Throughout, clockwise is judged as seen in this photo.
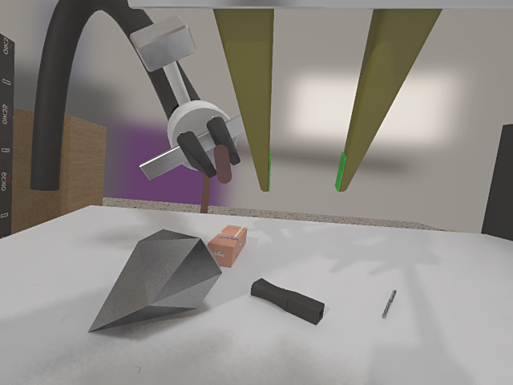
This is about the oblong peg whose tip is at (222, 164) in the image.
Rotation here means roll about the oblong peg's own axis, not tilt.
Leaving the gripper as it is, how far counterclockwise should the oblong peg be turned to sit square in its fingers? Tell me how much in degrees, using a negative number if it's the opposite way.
19.4
